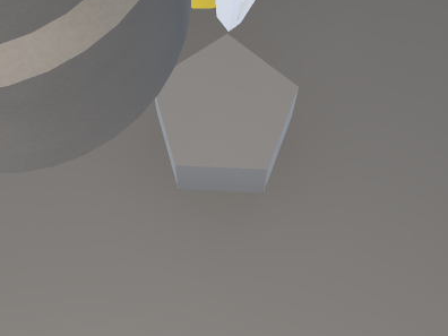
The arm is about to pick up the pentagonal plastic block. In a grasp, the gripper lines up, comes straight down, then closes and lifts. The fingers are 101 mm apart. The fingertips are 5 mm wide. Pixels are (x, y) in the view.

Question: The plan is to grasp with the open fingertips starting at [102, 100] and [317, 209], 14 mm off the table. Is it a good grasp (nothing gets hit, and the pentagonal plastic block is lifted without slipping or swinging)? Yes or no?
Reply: Yes
